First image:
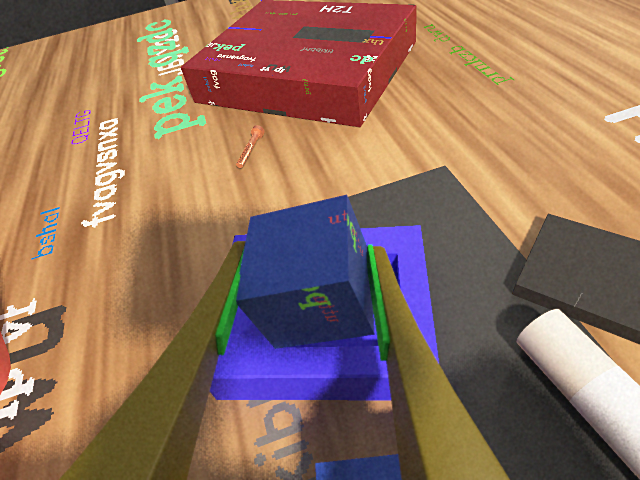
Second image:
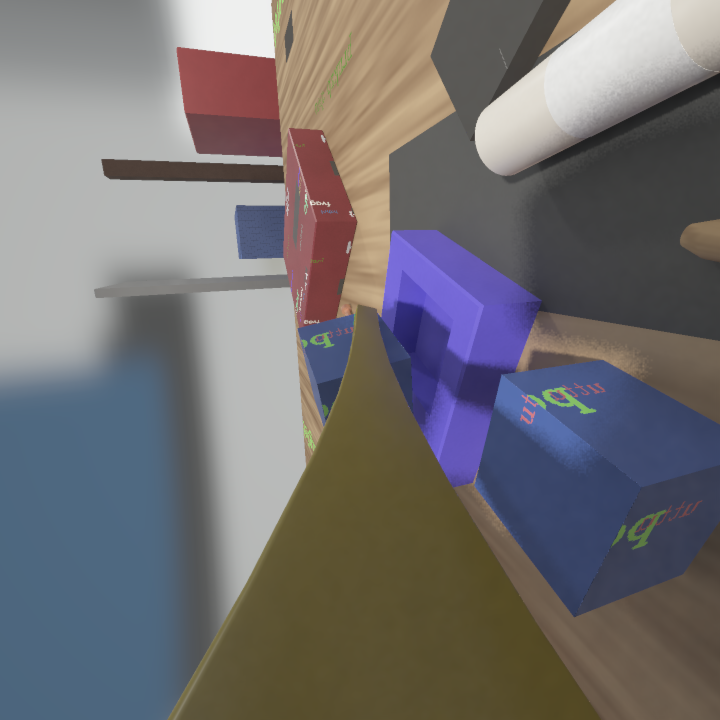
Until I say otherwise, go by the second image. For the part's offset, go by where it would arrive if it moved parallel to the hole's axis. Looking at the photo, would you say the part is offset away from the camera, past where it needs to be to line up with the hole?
No
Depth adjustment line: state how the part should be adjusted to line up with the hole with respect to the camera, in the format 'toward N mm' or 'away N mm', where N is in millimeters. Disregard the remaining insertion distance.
away 1.5 mm
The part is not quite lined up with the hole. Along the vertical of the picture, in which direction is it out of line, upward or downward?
Downward
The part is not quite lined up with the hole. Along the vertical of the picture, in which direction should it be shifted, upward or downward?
Upward
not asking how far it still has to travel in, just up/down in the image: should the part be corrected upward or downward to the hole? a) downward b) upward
b
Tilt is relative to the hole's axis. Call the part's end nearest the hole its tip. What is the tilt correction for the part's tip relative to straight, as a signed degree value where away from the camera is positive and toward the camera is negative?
+7°
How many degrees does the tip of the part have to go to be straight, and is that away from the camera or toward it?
7°, away from the camera
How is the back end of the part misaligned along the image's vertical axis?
Tilted down
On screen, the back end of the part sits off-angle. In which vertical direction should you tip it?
Up
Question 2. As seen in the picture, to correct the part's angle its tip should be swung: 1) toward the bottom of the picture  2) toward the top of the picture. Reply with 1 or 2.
1
